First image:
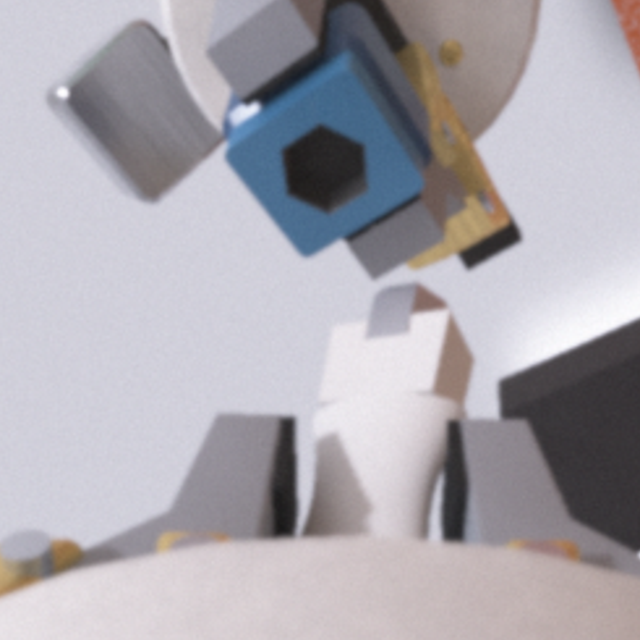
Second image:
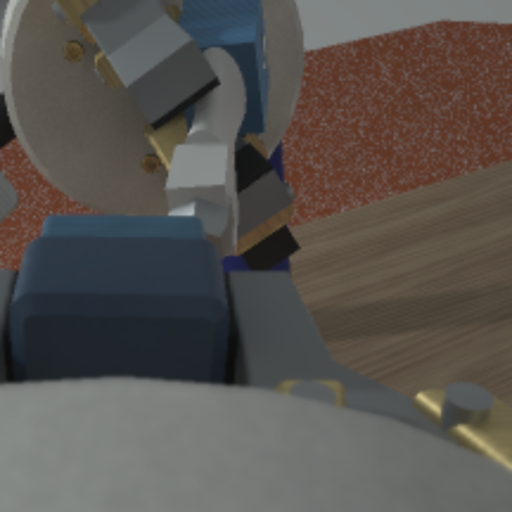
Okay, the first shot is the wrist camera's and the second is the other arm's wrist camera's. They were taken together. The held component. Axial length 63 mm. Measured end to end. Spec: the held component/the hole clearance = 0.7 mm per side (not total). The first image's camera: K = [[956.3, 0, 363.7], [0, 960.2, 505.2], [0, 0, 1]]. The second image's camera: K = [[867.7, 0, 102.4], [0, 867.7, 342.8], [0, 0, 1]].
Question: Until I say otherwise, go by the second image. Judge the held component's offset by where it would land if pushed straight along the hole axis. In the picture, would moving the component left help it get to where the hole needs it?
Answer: Yes
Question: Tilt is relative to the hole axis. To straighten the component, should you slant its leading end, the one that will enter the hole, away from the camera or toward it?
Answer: toward
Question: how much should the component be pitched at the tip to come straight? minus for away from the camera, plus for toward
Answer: +17°
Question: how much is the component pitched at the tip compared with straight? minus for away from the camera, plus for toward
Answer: -17°
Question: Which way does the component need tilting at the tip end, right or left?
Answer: Right
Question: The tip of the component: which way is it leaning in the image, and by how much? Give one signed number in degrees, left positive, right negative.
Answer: 8°
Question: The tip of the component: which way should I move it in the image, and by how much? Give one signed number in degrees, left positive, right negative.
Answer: -8°
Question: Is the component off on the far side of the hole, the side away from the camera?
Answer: Yes
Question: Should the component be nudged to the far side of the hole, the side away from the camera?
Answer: No
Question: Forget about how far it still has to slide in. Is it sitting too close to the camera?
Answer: No
